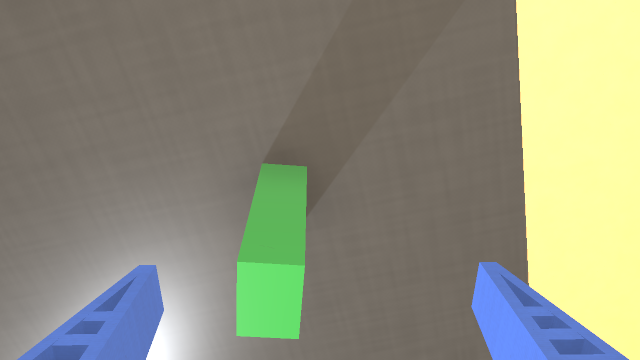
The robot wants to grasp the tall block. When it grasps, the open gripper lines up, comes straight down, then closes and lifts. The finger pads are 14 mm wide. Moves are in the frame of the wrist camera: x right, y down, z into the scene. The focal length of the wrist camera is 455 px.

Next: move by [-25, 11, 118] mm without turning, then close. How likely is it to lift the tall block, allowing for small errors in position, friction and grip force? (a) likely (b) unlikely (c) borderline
a
